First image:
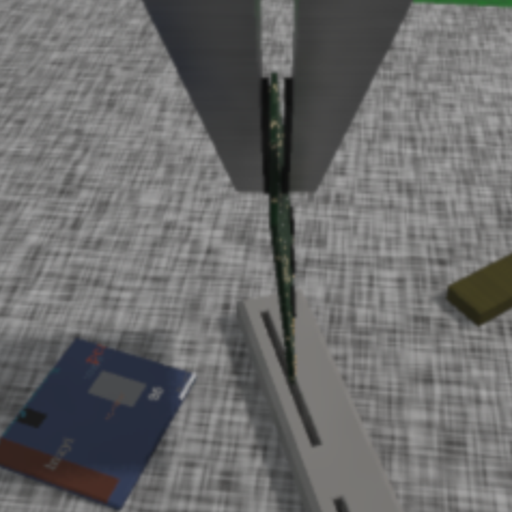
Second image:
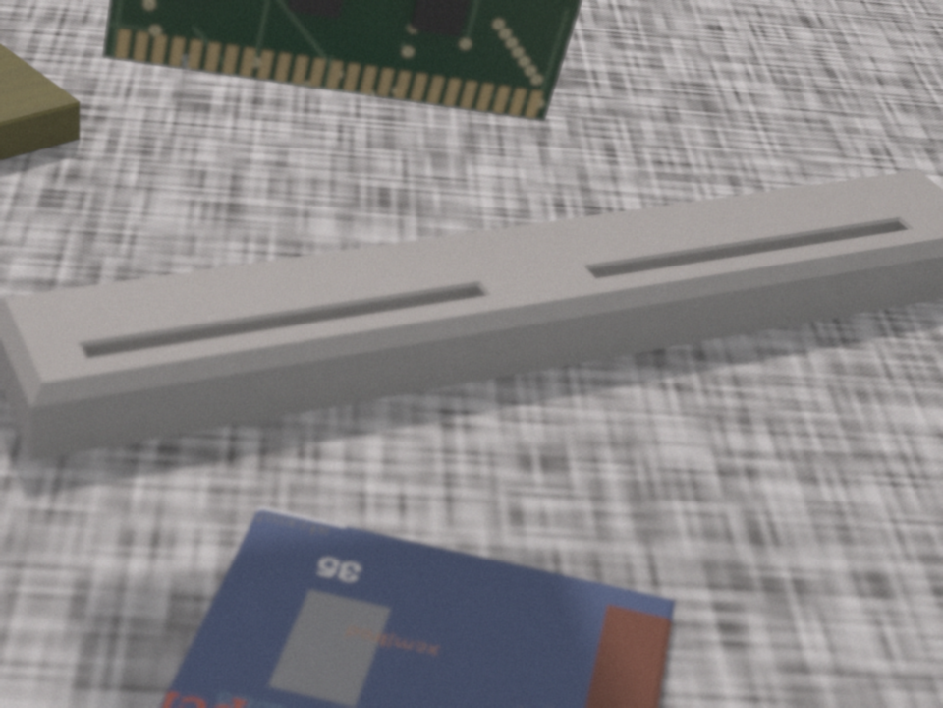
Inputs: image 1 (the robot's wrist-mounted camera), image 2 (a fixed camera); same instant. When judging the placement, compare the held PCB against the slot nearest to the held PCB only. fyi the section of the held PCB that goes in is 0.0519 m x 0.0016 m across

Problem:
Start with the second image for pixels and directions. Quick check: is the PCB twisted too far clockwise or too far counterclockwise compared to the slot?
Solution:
clockwise
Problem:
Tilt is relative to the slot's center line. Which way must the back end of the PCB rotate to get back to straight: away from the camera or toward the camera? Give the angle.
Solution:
Away from the camera, 4.4°
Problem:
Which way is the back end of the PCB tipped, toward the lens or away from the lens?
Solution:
Toward the lens
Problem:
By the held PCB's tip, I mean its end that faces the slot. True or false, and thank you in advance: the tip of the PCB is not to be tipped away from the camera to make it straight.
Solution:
True
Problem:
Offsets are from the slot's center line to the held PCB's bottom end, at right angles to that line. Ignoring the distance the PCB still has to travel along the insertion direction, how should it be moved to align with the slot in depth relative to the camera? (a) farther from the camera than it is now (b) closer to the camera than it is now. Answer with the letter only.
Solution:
b
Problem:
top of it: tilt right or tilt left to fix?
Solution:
left
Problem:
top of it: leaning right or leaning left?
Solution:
right
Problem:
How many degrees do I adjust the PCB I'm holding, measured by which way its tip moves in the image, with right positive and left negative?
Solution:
7.2°
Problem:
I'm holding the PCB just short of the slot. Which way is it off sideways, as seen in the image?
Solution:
Right.
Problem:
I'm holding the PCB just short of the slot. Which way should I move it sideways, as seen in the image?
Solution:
Left.
